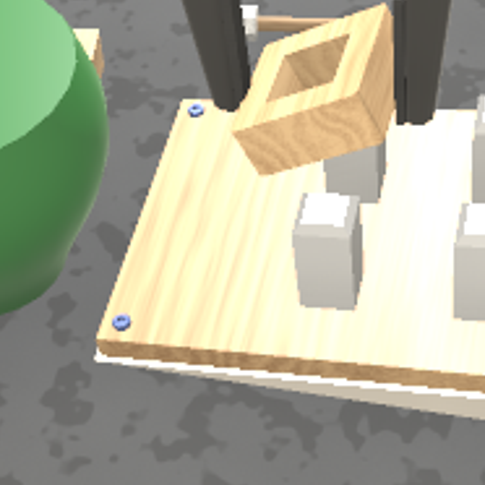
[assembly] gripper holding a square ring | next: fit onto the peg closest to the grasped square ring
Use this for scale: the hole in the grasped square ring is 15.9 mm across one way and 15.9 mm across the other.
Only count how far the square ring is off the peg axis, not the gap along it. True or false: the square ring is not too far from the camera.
True
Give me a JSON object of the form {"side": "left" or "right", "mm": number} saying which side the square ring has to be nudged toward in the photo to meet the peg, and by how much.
{"side": "left", "mm": 3.8}
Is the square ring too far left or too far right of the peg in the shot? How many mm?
Right, 3.8 mm
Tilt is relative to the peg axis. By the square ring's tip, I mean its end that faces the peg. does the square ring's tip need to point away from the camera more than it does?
yes
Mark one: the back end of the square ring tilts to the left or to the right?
left
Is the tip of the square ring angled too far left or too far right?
Too far right
